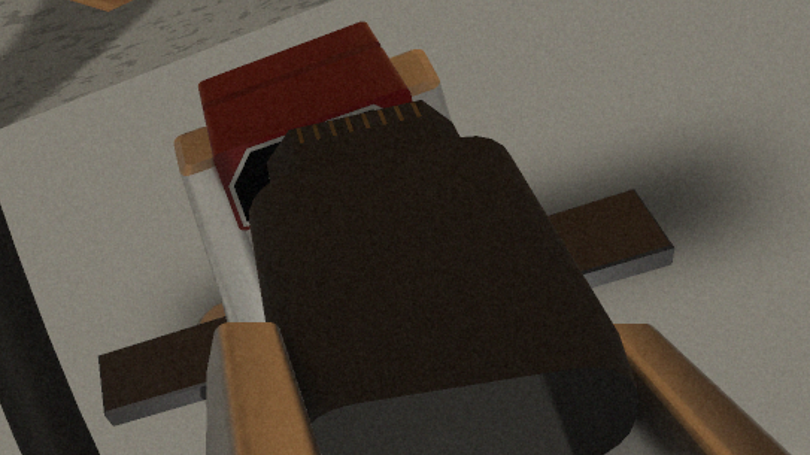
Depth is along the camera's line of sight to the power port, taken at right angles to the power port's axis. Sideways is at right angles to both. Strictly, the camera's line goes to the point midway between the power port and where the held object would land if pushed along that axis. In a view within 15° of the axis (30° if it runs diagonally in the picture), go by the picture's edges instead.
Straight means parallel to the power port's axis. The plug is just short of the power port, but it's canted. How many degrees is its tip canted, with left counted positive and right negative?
-2.9°

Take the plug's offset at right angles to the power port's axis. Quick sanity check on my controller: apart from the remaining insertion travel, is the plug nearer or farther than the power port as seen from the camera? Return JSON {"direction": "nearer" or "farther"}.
{"direction": "nearer"}

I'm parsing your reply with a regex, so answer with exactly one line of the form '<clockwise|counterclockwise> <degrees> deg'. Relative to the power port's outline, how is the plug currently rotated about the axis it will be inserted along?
clockwise 6.2 deg

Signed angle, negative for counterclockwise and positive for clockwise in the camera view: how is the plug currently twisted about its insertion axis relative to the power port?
6.2°

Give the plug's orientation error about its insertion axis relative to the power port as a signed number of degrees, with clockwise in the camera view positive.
6.2°

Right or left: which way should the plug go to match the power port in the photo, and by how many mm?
Left, 5.1 mm

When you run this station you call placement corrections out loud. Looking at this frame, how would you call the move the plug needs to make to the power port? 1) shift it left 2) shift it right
1
